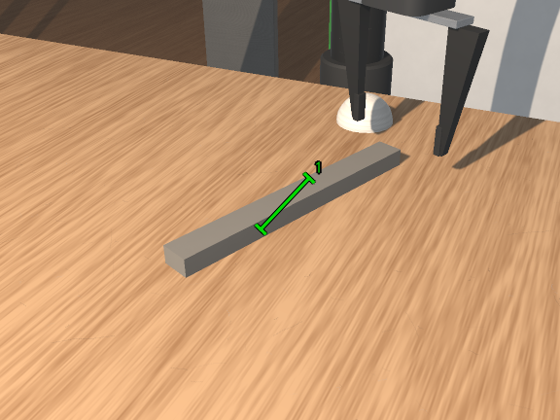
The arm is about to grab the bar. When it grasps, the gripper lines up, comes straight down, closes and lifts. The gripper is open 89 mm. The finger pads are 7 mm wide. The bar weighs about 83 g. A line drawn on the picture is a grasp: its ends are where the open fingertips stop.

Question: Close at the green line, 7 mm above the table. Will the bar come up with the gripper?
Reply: No.
